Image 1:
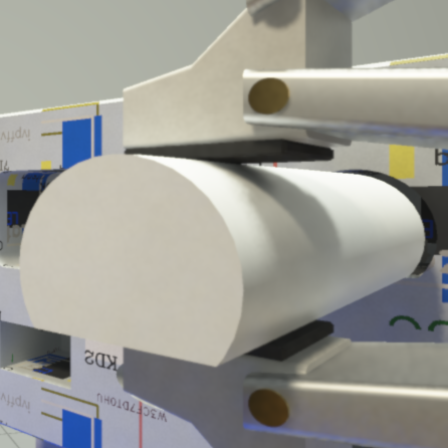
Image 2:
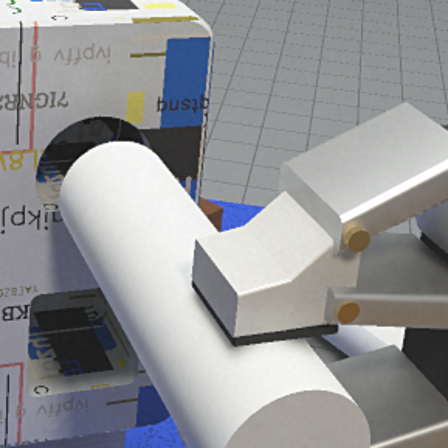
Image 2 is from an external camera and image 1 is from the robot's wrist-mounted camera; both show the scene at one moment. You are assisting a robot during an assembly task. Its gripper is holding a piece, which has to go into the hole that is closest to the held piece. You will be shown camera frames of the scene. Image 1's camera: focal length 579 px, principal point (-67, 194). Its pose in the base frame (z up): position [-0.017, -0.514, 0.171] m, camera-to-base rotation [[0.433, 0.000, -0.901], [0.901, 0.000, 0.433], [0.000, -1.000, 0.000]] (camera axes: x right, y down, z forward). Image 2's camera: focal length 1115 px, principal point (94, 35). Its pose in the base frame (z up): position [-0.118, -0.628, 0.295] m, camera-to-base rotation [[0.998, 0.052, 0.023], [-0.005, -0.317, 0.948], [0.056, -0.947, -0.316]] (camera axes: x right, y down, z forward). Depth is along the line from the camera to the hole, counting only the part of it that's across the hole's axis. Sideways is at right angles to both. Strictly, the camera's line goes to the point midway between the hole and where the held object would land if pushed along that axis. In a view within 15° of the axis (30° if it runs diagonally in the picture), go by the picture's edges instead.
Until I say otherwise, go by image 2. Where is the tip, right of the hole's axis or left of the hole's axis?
right
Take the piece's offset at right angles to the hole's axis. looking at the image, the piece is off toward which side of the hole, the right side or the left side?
the right side
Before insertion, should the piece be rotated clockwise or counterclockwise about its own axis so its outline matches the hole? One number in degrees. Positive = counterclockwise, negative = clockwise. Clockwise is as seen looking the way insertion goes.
0
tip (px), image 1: (345, 235)
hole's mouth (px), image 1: (352, 233)
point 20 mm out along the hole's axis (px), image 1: (331, 237)
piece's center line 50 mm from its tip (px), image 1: (275, 247)
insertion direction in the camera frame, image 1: [0.74, 0.00, 0.67]
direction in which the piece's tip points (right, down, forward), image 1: [0.74, 0.00, 0.67]
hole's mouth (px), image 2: (95, 173)
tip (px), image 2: (114, 193)
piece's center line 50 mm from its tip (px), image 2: (179, 291)
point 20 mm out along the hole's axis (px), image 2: (117, 206)
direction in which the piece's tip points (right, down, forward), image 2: [-0.28, -0.32, 0.90]
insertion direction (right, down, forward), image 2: [-0.28, -0.32, 0.90]
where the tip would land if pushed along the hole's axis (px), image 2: (100, 172)
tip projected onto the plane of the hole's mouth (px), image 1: (358, 233)
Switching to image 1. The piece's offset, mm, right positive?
1.3 mm
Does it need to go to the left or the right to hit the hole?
left
